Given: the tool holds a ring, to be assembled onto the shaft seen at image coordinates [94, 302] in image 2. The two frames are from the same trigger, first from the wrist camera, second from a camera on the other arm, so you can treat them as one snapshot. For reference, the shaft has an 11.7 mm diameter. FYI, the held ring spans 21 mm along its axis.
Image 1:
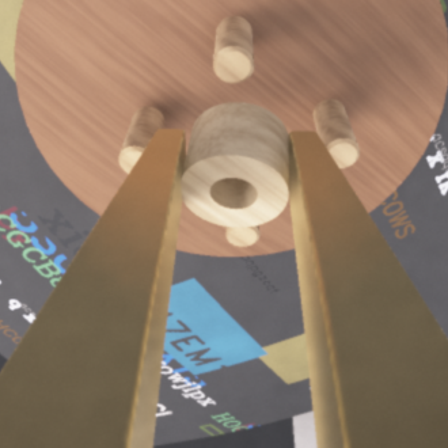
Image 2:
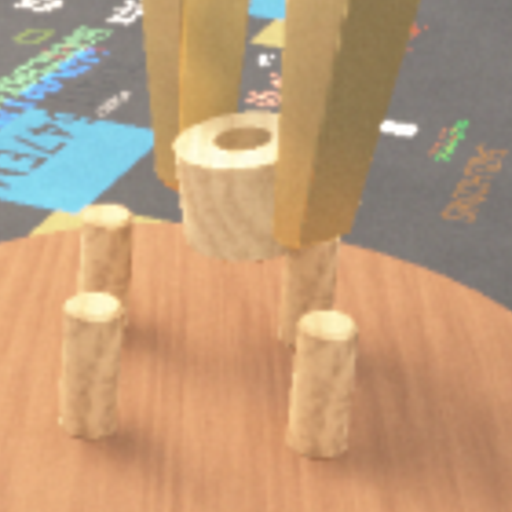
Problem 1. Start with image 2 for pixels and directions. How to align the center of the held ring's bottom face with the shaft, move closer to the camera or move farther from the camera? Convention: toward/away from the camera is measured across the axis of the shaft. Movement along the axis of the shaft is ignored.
Closer

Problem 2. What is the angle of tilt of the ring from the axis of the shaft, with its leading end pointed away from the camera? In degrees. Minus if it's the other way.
3

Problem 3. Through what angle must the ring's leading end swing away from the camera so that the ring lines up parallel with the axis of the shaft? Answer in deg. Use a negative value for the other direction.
-3

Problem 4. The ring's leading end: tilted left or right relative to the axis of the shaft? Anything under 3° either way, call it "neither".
Right

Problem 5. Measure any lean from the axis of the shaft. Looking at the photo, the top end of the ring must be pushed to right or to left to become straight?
right
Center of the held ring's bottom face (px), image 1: [239, 139]
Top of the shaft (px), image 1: [242, 236]
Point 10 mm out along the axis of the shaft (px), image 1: [243, 257]
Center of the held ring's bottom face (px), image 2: [252, 230]
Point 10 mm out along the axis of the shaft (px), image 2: [97, 256]
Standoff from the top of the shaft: 5.0 mm
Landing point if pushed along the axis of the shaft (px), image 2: [251, 252]
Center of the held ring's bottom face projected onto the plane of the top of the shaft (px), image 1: [239, 130]

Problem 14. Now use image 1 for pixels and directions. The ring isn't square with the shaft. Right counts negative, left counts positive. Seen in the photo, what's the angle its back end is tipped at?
5°

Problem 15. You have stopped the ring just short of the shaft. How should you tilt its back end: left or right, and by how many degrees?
Right, 5°

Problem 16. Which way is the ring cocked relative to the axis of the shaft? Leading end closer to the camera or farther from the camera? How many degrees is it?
10° closer
